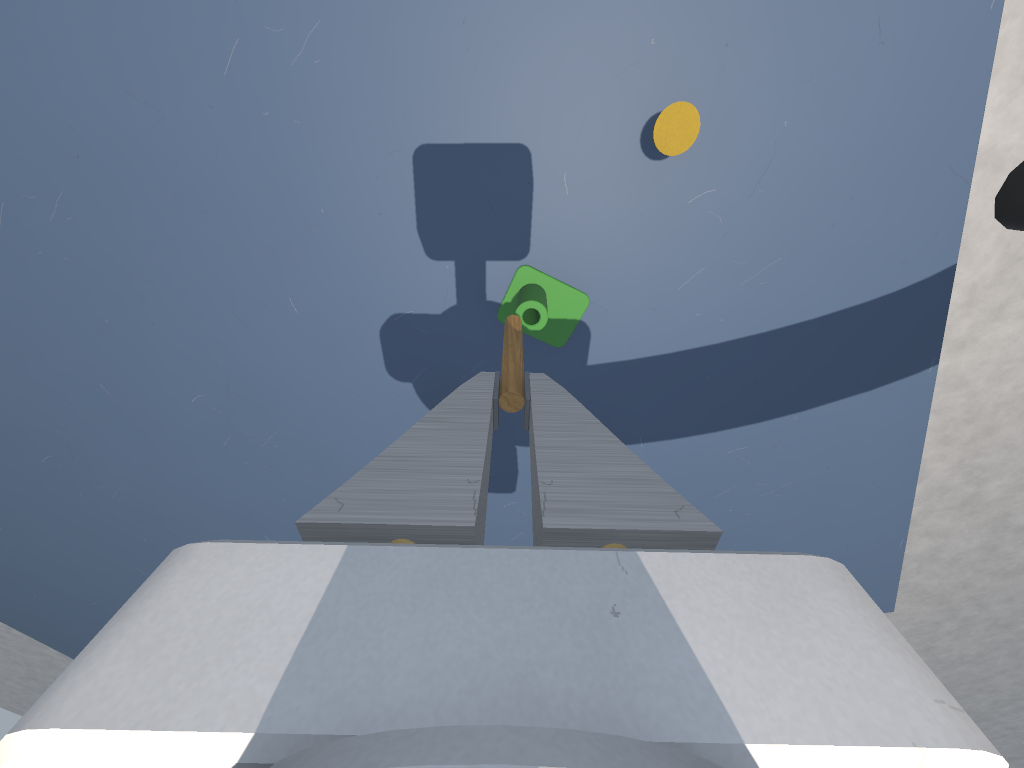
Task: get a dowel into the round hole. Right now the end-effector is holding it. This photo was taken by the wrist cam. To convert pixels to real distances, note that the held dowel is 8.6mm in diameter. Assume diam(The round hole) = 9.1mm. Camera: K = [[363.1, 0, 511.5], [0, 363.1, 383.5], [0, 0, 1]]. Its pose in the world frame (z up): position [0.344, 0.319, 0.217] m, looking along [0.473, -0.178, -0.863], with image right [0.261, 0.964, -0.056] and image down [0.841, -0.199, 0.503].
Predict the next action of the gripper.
Swing the dowel's back end 3° left, pivoting on its tip. Shift the dowel 8.9 mm right and 1.5 mm to the near side. Then slide it straight in.

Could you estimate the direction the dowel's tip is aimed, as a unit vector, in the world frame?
[-0.02, -0.04, -1.00]

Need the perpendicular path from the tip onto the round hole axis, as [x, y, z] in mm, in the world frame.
[1.5, 8.9, 0.0]

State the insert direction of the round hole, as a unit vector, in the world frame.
[0.00, 0.00, -1.00]

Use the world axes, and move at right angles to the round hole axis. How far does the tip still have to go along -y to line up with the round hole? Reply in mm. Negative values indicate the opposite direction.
-8.9
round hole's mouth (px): [531, 317]
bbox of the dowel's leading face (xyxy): [504, 314, 521, 330]
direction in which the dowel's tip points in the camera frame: [0.01, -0.51, 0.86]
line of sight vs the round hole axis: 20°
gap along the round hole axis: 6.5 mm
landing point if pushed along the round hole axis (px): [514, 318]
